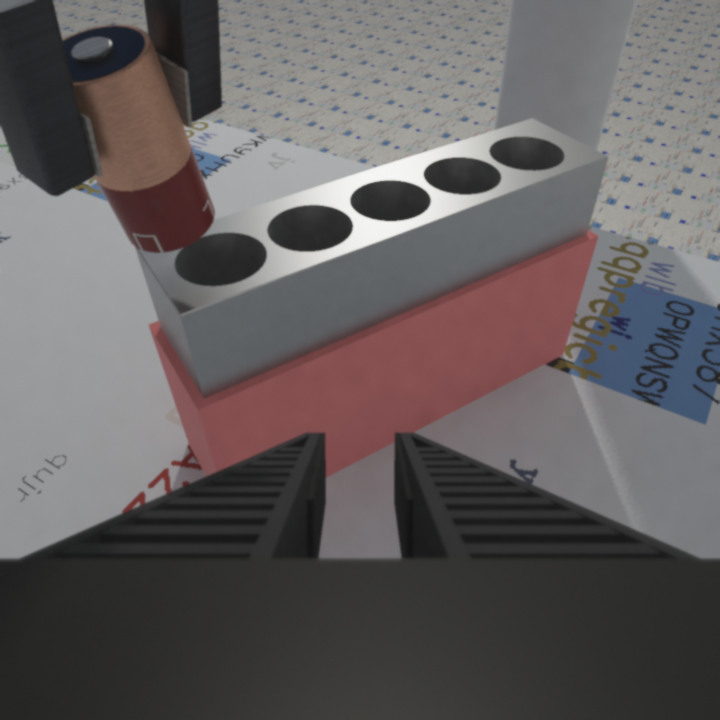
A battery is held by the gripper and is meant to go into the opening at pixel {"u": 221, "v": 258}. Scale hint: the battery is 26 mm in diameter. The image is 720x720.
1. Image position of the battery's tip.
(171, 221)
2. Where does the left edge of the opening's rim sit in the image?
(174, 266)
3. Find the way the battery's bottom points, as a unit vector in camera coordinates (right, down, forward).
[0.10, 0.58, 0.81]
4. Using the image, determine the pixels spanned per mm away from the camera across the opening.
1.9
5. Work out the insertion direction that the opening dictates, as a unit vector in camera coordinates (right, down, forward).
[0.02, 0.71, 0.70]
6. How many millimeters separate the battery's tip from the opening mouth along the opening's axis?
14 mm
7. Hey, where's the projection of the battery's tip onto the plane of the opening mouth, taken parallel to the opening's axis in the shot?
(181, 261)
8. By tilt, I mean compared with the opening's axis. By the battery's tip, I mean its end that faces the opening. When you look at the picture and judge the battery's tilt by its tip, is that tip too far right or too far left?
The tip is too far right.
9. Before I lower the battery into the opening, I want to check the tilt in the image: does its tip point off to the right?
Yes
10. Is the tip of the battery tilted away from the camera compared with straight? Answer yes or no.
yes
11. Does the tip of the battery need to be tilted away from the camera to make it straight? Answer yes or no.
no
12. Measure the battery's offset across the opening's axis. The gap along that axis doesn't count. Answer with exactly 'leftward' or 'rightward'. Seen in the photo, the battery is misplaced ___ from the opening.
leftward
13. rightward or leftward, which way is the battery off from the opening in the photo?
leftward
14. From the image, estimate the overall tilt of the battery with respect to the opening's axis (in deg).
11
